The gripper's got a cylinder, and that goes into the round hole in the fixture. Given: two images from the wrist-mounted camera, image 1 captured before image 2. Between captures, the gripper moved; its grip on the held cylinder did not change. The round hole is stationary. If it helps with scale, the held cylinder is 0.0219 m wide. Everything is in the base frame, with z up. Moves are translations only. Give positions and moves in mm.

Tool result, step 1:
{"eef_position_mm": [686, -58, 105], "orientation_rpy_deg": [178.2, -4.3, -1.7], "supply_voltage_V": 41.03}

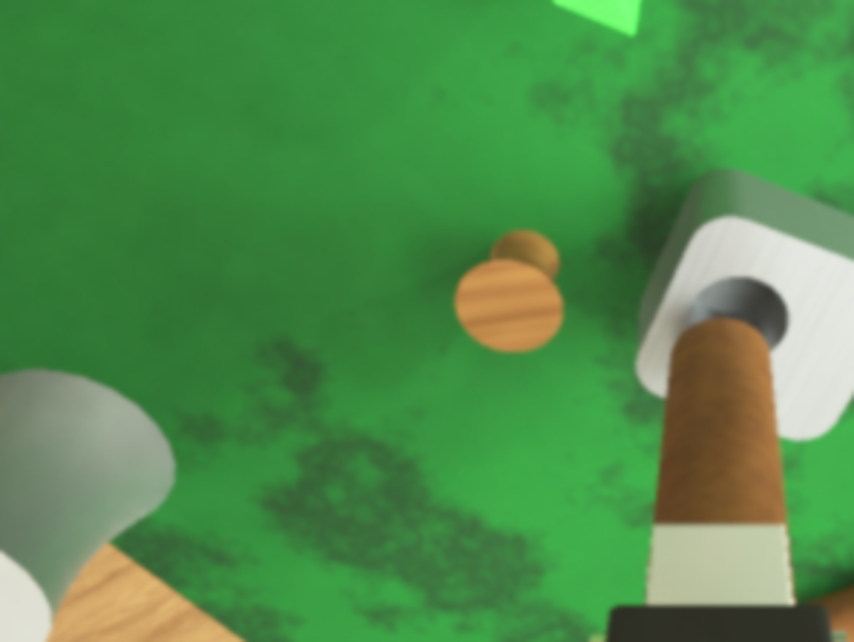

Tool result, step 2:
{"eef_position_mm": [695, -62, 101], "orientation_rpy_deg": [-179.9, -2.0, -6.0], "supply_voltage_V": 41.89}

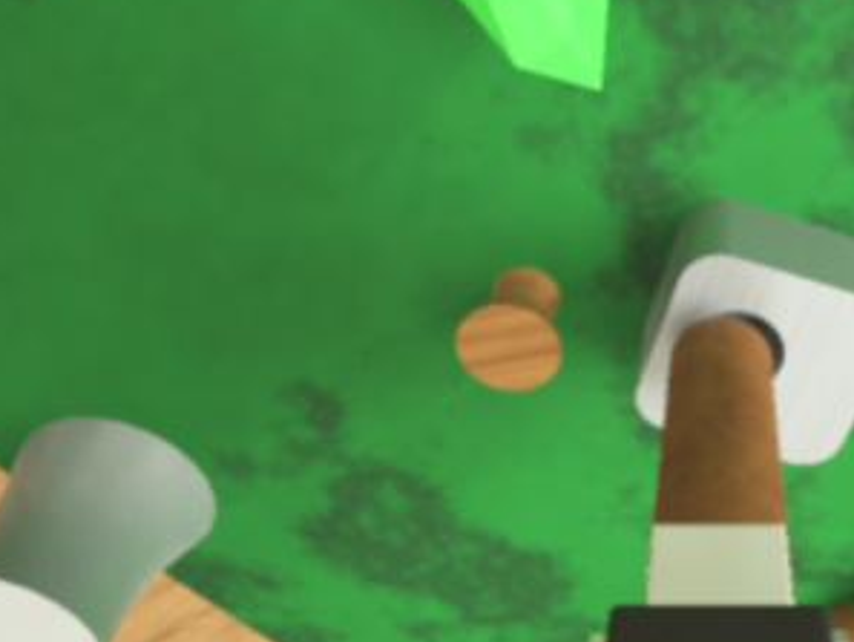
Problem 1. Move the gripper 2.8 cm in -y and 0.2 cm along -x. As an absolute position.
[693, -90, 101]
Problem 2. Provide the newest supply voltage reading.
41.89 V
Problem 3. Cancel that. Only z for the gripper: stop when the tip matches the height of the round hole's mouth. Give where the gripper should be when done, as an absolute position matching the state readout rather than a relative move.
[695, -62, 99]
